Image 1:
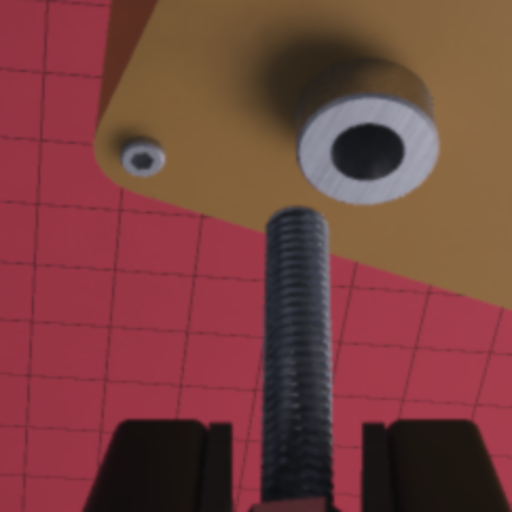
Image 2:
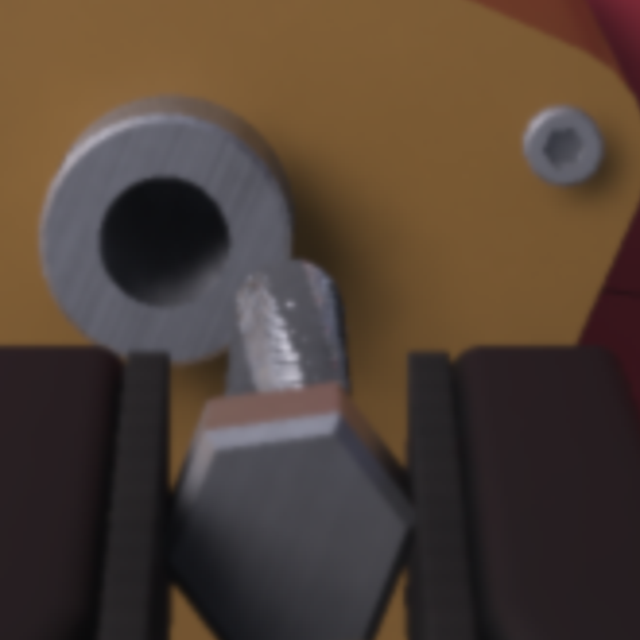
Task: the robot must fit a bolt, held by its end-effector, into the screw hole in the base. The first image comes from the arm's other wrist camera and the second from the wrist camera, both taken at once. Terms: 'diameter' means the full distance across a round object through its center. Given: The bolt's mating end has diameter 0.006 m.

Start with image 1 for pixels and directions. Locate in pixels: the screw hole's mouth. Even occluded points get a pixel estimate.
[367, 152]
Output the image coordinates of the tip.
[297, 226]
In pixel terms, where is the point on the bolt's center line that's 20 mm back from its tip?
[297, 393]
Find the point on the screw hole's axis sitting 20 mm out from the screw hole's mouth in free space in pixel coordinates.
[382, 294]
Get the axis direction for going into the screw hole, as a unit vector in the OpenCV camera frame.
[-0.03, -0.55, 0.83]
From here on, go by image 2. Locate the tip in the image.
[288, 312]
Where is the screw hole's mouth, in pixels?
[164, 241]
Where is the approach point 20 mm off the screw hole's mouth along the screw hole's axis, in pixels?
[135, 332]
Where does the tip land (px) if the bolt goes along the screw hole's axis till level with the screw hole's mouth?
[294, 260]
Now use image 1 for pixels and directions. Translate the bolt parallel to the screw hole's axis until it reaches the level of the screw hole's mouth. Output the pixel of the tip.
[293, 146]
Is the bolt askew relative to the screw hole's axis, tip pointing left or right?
right
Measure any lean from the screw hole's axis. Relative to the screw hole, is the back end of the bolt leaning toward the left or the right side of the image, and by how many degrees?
Toward the left side, 2 degrees
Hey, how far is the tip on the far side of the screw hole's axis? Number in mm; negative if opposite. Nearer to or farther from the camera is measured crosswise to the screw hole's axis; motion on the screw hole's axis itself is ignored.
-1.5
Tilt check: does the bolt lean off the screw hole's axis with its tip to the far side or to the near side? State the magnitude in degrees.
1 deg to the near side
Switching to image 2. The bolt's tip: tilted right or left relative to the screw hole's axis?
left
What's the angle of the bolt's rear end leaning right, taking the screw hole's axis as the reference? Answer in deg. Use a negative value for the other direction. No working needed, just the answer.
2
